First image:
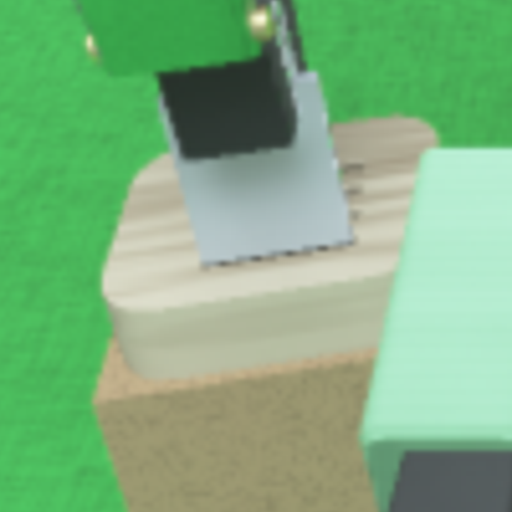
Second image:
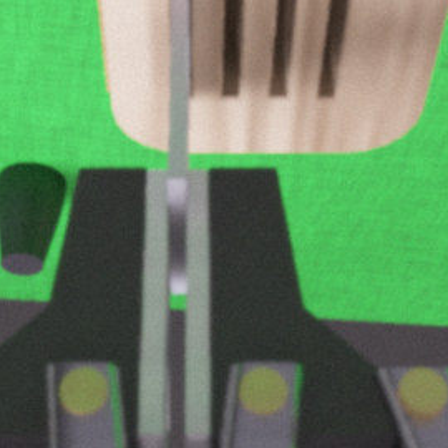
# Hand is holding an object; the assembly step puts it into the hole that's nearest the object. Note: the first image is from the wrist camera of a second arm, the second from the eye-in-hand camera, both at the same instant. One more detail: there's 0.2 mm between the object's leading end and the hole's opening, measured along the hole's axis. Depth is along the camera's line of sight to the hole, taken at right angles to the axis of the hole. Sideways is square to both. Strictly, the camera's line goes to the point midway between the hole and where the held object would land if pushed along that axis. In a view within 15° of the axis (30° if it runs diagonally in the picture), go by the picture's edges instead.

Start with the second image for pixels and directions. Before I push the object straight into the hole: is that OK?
Yes. It's lined up and straight, so slide it straight in.
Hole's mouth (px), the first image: (278, 250)
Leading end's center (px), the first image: (278, 250)
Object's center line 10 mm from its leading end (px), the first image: (266, 200)
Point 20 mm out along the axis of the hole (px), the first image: (253, 150)
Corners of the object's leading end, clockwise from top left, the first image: (204, 257), (354, 234), (353, 242), (202, 265)
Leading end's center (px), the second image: (181, 40)
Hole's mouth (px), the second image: (181, 39)
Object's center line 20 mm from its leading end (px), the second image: (179, 159)
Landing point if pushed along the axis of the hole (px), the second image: (181, 39)
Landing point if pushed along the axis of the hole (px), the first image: (279, 250)
